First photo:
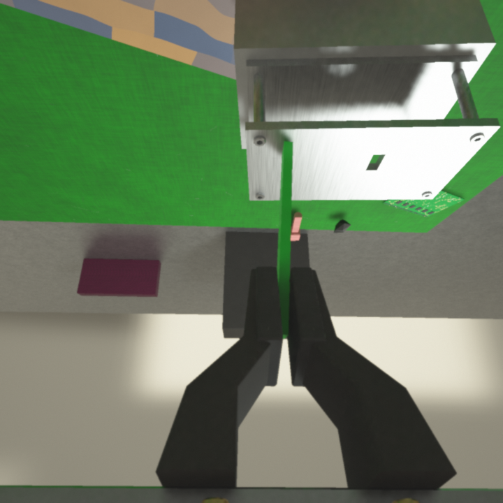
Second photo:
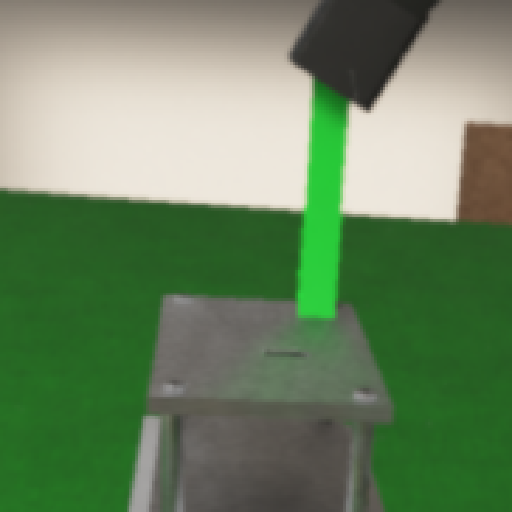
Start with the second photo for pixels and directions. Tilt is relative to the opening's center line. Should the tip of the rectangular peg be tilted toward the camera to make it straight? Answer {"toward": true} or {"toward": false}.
{"toward": false}
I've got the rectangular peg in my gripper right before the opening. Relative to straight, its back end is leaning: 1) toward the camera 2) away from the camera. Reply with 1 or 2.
2
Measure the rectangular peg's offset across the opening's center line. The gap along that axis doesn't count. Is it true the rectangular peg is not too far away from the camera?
No
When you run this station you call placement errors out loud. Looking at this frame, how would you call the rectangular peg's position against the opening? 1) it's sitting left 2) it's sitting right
2
